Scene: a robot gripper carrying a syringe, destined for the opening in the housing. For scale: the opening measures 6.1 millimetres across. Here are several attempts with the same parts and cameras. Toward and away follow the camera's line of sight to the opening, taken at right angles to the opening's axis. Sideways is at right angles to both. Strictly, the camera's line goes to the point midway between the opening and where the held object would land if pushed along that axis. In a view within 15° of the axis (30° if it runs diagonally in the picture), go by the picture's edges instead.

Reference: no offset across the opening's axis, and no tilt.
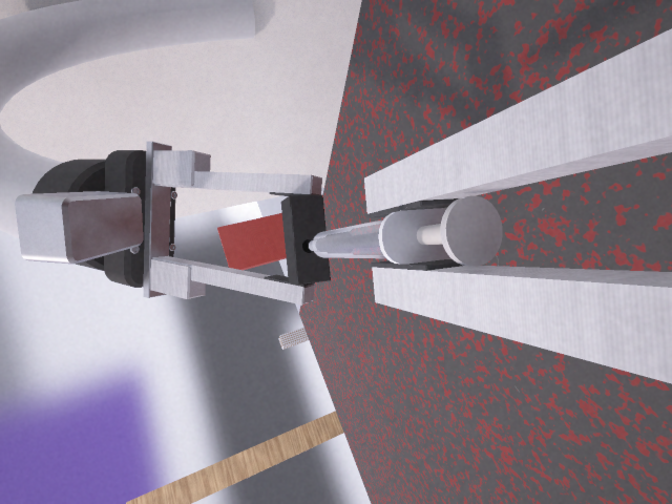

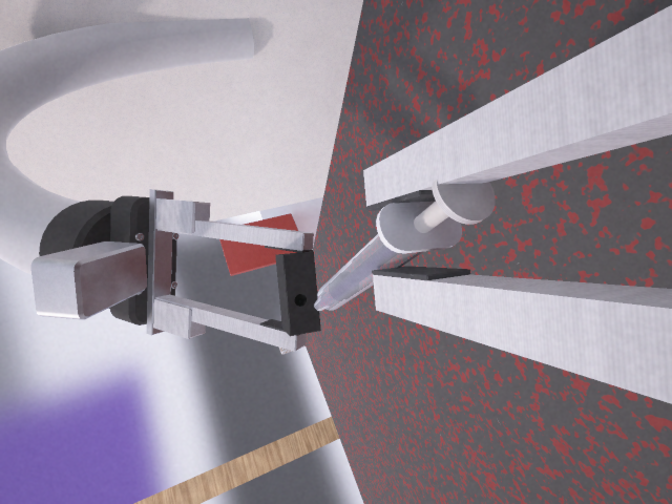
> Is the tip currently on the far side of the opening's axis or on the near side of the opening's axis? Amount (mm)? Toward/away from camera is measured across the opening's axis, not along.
1.0 mm to the far side
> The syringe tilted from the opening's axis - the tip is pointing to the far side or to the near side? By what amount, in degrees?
10° to the far side
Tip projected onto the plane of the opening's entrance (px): [303, 298]

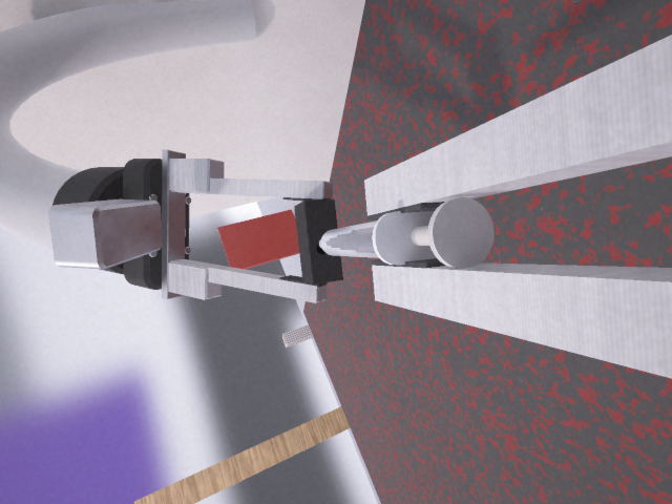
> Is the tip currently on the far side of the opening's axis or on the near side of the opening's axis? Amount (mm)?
4.1 mm to the near side
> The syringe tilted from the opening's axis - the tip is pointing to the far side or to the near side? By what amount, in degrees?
4° to the far side
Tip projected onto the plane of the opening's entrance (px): [313, 244]

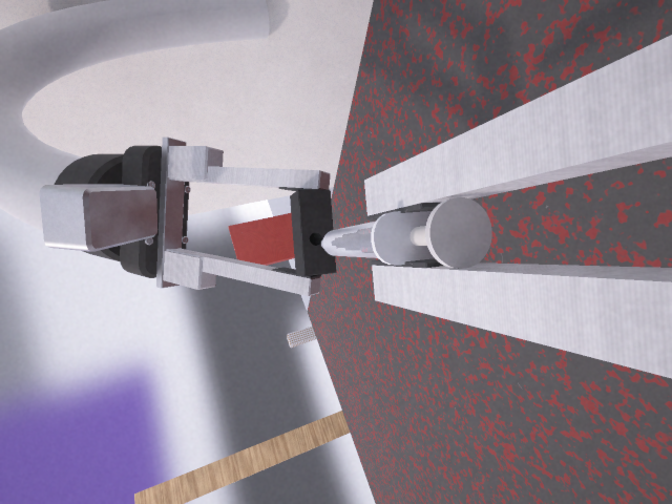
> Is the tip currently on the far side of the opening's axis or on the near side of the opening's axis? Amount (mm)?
1.1 mm to the far side
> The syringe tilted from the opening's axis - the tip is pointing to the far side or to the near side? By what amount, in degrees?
3° to the far side
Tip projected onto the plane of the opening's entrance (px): [318, 244]

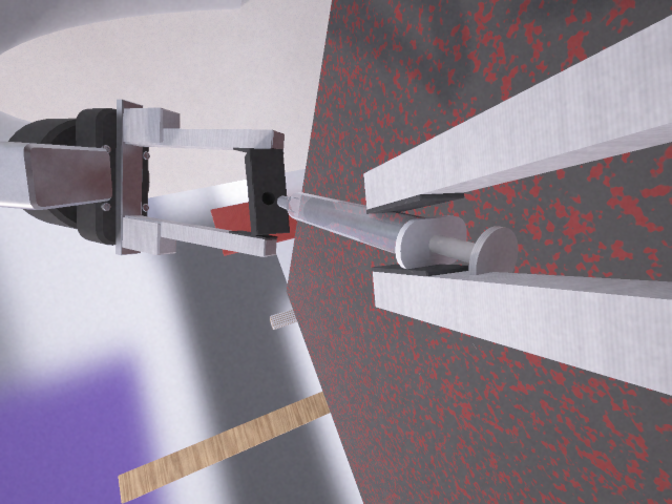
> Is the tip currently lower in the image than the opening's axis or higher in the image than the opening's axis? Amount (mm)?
3.7 mm lower
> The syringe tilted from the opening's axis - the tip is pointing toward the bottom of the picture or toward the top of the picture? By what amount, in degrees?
11° up
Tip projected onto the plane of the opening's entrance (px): [271, 206]

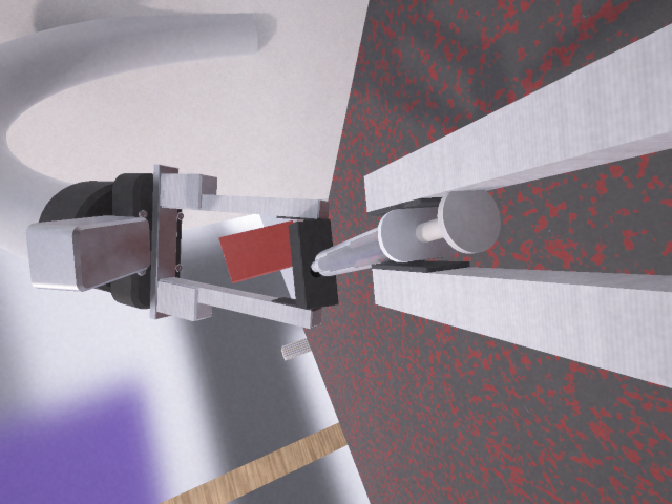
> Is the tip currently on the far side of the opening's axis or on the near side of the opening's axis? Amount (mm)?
2.5 mm to the near side
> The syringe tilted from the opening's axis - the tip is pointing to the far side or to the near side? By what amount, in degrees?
1° to the far side
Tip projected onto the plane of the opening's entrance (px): [311, 266]

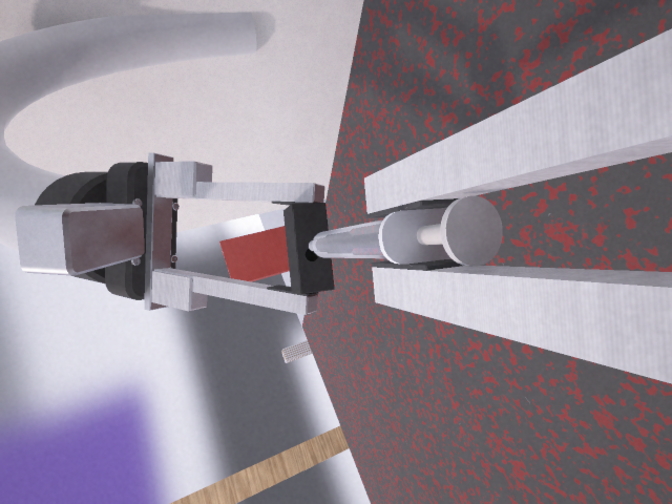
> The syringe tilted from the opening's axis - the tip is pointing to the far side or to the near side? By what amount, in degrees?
0°
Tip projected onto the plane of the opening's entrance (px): [310, 246]

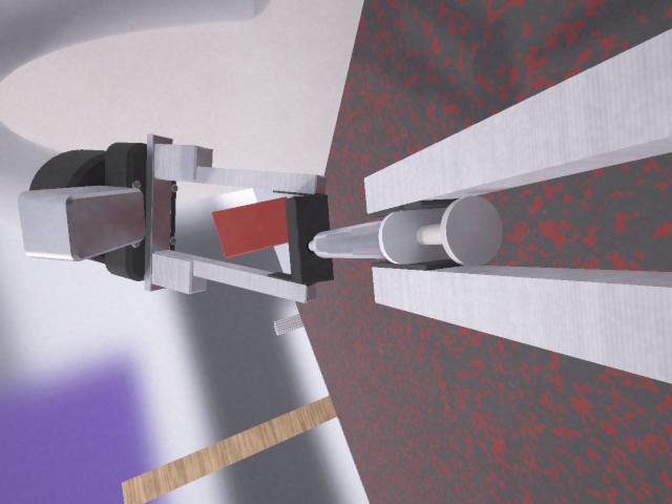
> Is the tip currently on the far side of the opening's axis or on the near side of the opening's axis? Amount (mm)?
2.2 mm to the near side
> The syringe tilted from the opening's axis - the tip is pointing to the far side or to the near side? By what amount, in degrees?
1° to the far side
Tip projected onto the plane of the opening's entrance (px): [308, 245]
